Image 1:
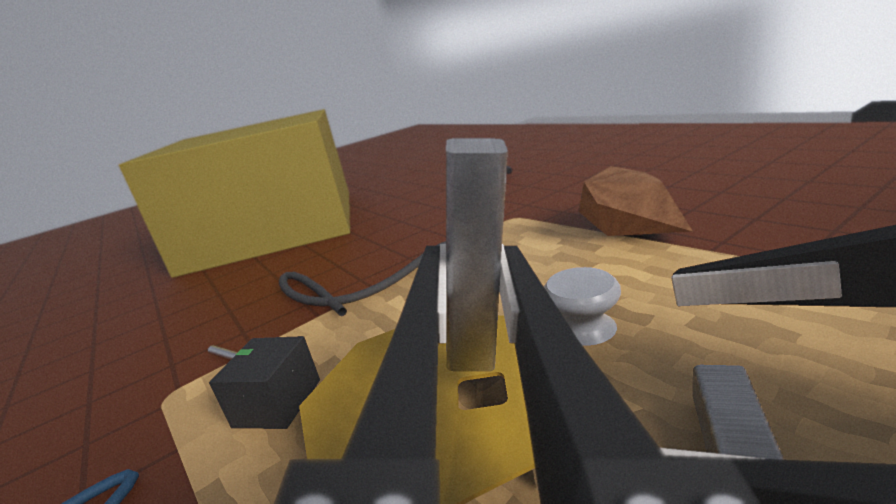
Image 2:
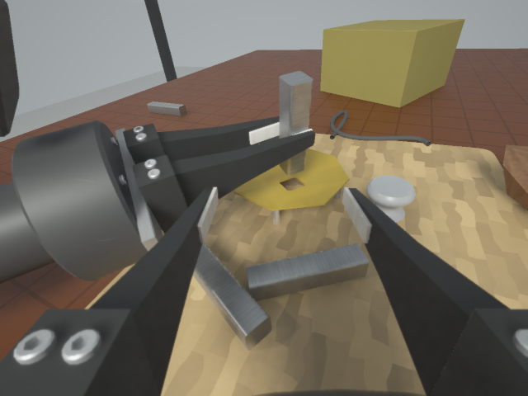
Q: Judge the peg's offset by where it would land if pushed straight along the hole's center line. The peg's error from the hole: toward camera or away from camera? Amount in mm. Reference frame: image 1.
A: Away from camera, 1.0 mm.
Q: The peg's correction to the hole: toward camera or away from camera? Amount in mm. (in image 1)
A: Toward camera, 1.0 mm.
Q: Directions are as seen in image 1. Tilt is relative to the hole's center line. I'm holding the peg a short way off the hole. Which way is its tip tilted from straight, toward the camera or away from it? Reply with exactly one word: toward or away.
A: away
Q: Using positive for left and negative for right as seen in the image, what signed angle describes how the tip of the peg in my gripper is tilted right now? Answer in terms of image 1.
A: 11°
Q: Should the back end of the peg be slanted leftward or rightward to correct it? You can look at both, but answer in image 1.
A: It should be slanted leftward.
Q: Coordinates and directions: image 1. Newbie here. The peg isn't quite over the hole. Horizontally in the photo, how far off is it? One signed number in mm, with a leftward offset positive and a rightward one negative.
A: +1.4 mm
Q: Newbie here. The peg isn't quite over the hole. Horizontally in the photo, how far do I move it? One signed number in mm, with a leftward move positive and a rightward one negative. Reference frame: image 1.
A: -1.4 mm
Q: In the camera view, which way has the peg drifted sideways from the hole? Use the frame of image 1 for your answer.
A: To the left
